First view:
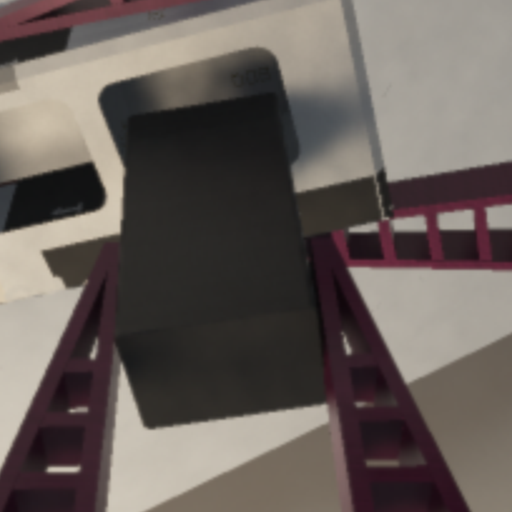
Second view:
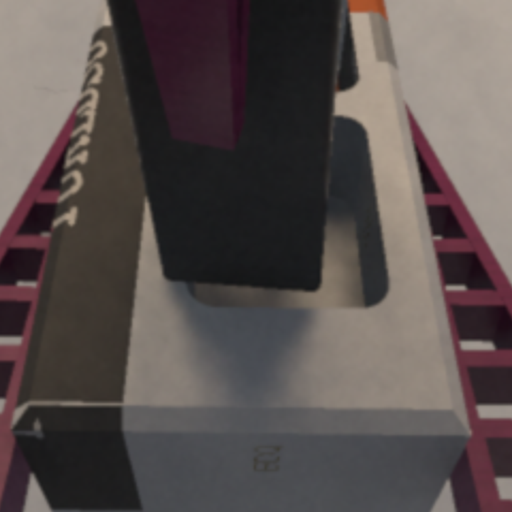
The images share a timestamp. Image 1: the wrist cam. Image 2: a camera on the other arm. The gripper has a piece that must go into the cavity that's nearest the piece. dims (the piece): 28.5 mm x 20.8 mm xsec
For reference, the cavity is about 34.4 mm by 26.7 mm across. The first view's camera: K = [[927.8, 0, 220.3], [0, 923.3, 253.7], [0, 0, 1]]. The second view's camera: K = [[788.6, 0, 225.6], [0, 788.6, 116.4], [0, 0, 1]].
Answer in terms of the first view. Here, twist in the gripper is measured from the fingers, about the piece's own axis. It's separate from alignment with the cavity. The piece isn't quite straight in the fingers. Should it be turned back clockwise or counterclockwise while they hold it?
It should be turned back clockwise, 9 degrees.

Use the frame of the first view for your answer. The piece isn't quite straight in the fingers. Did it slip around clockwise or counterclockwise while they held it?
It slipped around counterclockwise, 9 degrees.

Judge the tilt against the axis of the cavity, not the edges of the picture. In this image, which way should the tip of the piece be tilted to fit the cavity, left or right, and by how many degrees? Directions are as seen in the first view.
Right, 2 degrees

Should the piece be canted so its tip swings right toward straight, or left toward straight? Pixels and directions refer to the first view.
Right

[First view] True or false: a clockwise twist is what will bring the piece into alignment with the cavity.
False

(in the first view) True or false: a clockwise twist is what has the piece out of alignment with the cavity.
True

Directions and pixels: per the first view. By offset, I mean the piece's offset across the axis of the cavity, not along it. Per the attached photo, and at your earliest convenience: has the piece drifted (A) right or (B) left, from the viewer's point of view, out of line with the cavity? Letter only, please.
A

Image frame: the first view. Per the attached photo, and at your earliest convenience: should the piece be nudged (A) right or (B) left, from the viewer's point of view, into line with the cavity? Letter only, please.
B

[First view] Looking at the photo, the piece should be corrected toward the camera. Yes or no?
Yes

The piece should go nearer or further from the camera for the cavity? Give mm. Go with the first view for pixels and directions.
Nearer, 4 mm.

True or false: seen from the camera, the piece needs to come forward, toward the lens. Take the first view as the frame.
True

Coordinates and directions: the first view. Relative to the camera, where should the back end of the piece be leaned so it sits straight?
Toward the camera

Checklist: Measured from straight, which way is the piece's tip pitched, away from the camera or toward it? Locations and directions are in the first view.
The tip is pitched 2° toward the camera.
